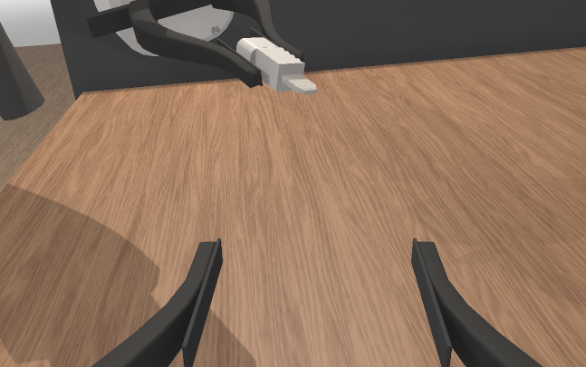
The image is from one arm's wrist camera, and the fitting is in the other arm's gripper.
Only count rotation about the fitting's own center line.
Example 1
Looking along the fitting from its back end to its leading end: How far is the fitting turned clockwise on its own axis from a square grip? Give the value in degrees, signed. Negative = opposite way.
-16

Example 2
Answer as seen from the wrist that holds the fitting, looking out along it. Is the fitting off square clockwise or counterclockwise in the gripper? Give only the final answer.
Counterclockwise

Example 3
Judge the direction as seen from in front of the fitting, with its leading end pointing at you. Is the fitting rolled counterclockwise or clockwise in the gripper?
Clockwise

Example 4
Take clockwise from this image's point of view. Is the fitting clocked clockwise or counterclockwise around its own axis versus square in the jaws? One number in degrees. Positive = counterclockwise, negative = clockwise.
-16
